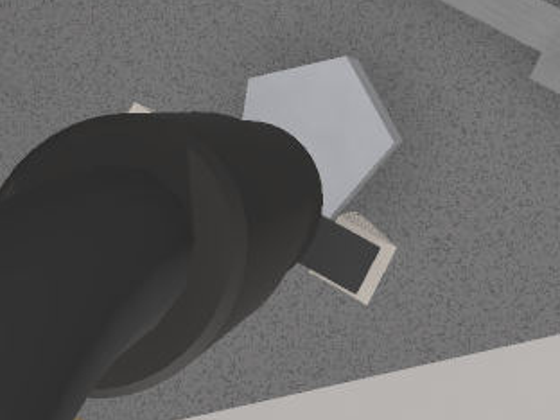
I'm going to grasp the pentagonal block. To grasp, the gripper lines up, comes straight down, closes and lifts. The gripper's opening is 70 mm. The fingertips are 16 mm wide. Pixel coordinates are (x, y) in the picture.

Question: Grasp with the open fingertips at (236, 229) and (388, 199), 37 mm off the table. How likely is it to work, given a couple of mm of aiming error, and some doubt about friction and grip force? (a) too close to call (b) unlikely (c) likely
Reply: b
